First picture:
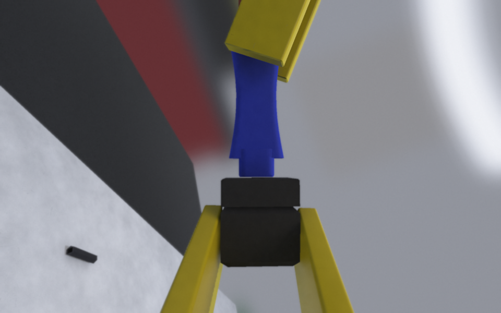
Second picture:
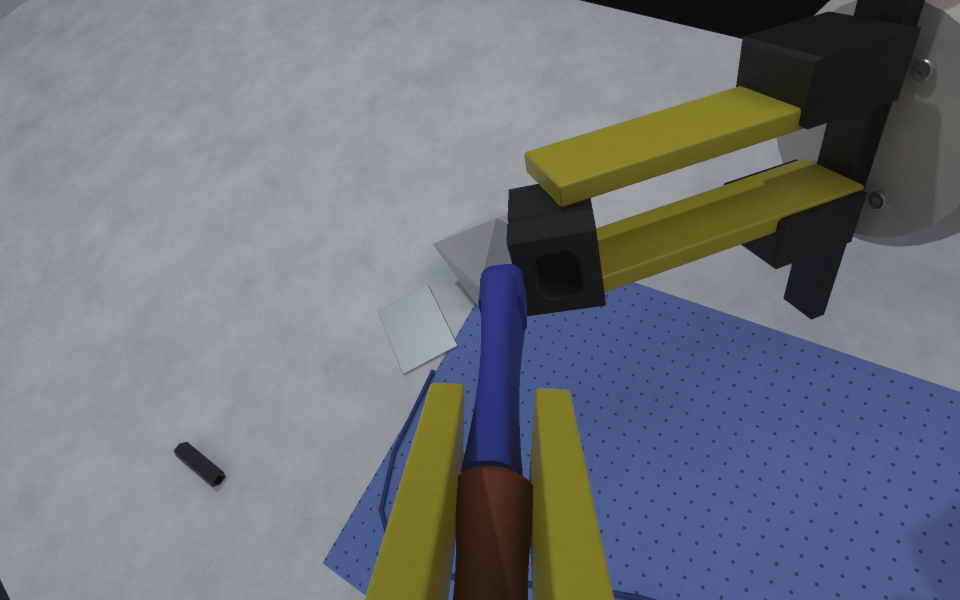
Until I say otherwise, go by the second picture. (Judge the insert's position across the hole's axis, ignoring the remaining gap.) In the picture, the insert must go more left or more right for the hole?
More right

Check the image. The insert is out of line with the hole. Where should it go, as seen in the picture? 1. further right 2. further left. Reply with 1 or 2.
1

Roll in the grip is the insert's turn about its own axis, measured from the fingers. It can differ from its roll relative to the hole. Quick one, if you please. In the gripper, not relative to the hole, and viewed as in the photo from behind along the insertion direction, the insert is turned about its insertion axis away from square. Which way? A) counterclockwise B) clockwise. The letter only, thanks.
A

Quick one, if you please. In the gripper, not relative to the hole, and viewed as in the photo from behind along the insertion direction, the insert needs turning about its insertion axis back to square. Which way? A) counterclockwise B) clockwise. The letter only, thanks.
B

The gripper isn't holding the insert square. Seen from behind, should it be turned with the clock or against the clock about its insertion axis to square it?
It should be turned with the clock.

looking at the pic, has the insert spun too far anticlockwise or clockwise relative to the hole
clockwise

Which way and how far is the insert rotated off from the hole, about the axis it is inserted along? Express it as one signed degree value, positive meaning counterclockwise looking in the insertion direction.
-3.1°

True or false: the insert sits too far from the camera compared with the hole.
True
